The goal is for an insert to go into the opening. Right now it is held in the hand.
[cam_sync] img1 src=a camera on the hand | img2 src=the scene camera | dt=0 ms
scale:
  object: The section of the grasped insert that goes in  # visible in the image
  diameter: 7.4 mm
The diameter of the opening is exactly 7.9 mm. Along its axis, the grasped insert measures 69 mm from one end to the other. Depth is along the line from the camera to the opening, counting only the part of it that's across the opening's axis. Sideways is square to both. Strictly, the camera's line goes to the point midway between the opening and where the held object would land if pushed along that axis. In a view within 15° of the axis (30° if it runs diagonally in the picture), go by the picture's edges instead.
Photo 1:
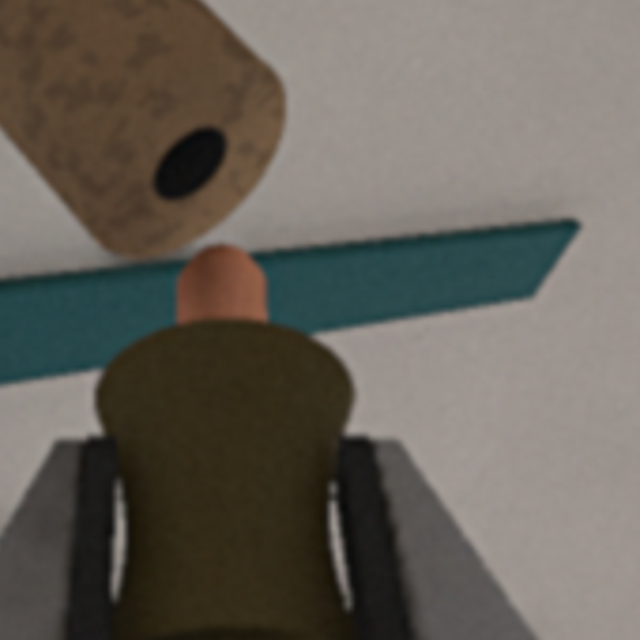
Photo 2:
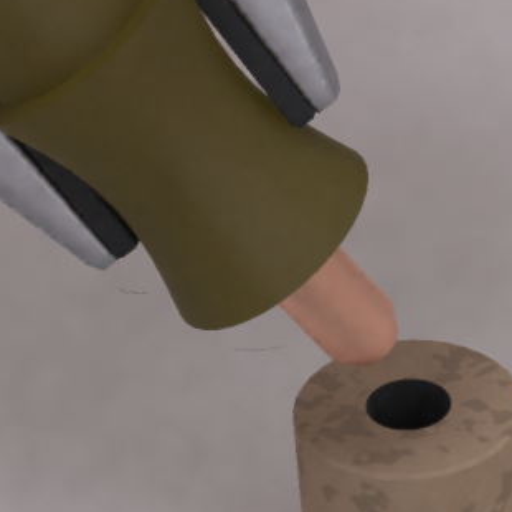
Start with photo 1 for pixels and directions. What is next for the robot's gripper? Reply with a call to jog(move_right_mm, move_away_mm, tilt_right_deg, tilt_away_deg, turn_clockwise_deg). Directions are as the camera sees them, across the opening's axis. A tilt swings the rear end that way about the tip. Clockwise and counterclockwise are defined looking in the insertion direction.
jog(3.8, -0.9, 28, 20, 0)

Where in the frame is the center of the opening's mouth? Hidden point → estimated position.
(190, 164)

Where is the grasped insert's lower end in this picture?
(220, 264)

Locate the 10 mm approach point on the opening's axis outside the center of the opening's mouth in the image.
(257, 236)

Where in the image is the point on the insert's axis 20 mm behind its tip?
(225, 456)

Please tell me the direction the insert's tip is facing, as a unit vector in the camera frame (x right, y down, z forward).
[0.00, -0.82, 0.57]

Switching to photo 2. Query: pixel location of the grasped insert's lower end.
(375, 344)

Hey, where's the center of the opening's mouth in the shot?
(408, 404)

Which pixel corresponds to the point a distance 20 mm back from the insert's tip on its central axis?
(233, 196)

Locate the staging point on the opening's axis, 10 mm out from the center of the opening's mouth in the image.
(403, 315)

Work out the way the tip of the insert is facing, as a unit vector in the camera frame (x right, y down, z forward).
[0.55, 0.63, 0.55]

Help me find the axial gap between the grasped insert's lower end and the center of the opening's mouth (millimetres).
9

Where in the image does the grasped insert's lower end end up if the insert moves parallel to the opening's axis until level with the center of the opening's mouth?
(380, 425)

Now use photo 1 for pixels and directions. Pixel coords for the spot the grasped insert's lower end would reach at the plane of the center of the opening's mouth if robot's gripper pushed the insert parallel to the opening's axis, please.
(162, 199)

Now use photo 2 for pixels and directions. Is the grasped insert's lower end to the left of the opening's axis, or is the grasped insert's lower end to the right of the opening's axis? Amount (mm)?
3 mm left

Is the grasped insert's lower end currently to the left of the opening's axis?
yes
